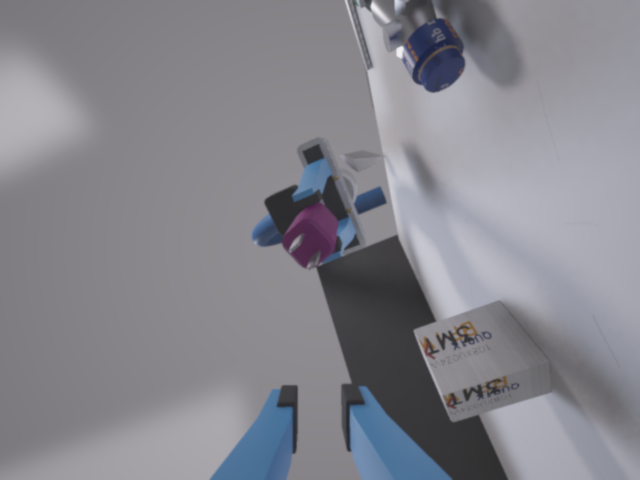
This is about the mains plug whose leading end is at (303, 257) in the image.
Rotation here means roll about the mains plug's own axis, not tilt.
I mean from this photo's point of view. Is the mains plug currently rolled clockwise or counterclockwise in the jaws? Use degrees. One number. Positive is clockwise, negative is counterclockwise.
-19.0
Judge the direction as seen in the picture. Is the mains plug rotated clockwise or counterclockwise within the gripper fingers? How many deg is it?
counterclockwise, 19.0°
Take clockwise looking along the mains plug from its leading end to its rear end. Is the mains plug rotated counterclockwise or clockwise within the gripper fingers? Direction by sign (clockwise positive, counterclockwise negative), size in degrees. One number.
-19.0
